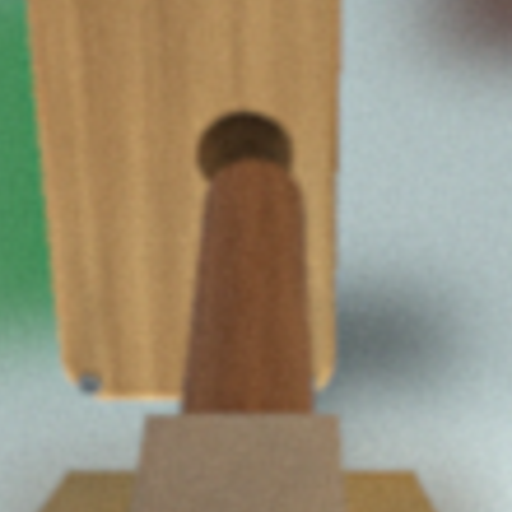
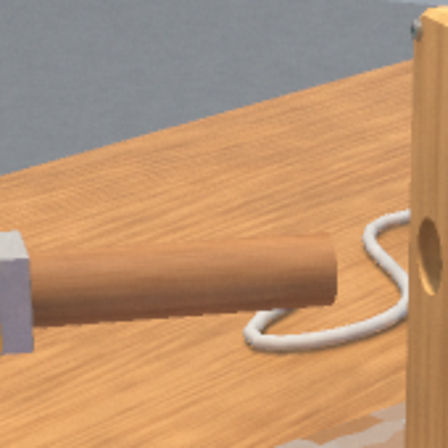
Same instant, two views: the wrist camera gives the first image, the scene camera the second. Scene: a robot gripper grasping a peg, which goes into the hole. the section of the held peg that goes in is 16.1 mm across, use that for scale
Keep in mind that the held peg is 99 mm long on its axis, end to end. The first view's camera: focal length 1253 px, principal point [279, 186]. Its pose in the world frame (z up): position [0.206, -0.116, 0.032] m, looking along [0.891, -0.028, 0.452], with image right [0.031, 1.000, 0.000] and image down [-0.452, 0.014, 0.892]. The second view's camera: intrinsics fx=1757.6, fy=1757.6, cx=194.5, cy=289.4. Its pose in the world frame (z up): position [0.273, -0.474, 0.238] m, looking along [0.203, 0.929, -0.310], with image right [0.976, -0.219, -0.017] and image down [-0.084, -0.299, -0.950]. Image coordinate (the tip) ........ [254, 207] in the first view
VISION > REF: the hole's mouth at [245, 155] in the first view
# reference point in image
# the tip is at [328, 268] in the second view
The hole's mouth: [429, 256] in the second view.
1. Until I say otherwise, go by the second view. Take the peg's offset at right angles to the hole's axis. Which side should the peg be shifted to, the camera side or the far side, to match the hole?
The camera side, 2.5 mm.

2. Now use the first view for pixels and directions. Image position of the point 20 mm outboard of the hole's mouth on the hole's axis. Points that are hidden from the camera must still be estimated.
[242, 210]

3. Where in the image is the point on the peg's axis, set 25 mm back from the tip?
[251, 291]

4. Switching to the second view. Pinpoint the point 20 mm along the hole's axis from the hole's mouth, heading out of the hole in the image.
[340, 262]

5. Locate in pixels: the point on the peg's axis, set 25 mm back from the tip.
[215, 277]

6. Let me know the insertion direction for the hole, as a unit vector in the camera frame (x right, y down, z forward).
[0.98, -0.07, 0.17]

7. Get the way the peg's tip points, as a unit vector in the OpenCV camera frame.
[0.98, -0.07, 0.17]

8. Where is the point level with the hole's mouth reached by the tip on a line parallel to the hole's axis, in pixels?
[426, 261]

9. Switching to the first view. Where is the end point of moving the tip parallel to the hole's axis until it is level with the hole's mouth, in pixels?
[256, 146]
